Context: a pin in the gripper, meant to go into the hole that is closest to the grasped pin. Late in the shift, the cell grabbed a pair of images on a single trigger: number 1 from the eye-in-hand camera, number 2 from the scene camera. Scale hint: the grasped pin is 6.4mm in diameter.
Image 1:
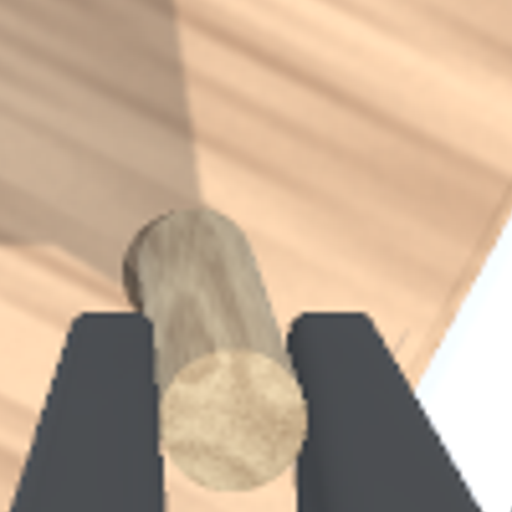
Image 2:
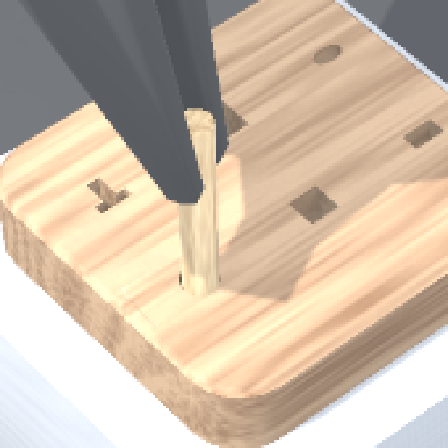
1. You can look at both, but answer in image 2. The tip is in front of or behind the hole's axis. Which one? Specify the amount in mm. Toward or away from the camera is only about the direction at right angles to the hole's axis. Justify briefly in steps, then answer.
Tip at (200, 281), hole at (199, 279)
Gap along the axis ≈ 0.2 mm
Pushed straight in, it lands at (200, 282)
Its miss has a component of 3.1 px toward the viewer
Scale that way ≈ 4.54 px/mm
Offset = 3.1 / 4.54 = 0.7 mm
So: in front, 0.7 mm
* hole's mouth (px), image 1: (185, 273)
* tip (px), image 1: (196, 266)
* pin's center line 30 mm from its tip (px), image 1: (224, 383)
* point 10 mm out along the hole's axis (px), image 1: (193, 308)
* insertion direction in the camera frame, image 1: [0.00, -0.22, 0.98]
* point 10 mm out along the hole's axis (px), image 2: (198, 239)
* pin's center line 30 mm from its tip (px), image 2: (196, 157)
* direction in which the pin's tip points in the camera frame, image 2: [0.00, 0.54, 0.84]
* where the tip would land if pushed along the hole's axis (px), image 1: (196, 266)
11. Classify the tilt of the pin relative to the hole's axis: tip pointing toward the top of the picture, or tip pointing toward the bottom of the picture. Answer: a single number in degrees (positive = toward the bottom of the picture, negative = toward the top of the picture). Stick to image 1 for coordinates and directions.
0
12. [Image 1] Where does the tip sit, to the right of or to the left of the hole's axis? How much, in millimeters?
right, 0.6 mm
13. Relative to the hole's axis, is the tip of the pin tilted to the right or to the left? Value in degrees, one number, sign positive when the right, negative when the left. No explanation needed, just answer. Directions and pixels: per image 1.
0
